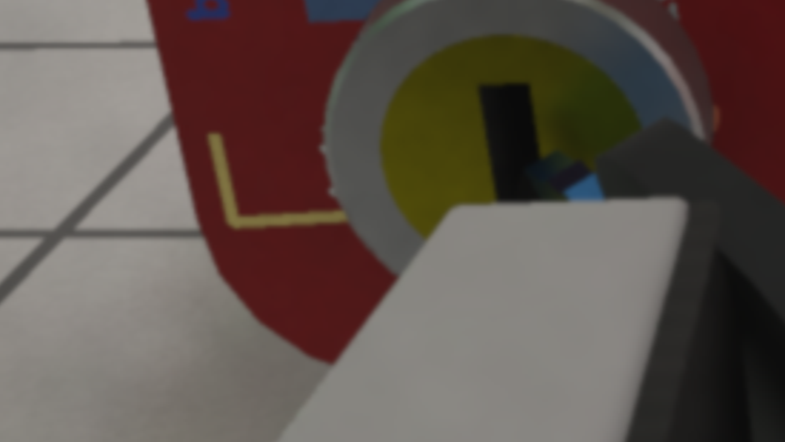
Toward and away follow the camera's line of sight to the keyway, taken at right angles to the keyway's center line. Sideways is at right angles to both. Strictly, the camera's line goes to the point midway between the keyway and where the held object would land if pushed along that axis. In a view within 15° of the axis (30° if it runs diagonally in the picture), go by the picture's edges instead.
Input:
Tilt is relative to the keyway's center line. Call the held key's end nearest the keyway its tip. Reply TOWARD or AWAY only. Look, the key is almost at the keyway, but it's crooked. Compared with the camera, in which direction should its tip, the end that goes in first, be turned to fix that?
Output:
TOWARD

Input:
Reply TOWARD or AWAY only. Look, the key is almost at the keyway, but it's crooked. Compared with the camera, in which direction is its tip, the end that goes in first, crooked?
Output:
AWAY

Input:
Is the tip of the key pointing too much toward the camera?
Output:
No

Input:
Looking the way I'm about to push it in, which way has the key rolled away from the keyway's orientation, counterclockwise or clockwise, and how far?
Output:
Counterclockwise, 19°.

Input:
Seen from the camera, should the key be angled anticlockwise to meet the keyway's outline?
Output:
No

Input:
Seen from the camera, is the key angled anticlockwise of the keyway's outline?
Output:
Yes

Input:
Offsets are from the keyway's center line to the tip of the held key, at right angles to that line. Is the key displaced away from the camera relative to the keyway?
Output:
No

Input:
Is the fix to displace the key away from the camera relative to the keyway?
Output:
Yes

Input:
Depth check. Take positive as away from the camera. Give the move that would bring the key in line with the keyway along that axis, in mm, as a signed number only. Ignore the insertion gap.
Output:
+1.0

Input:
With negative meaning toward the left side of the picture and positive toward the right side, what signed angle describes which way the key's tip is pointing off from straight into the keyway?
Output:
-25°

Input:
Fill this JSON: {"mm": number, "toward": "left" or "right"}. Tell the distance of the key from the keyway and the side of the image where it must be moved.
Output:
{"mm": 1.9, "toward": "left"}

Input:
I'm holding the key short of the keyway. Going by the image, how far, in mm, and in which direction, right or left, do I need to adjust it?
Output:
1.9 mm, left
